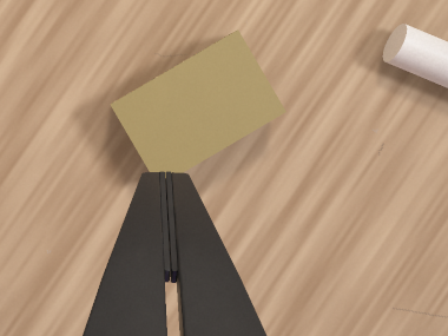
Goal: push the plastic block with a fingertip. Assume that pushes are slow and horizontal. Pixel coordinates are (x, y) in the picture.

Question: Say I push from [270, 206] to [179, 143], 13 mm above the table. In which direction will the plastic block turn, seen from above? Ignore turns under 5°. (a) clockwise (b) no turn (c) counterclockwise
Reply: a
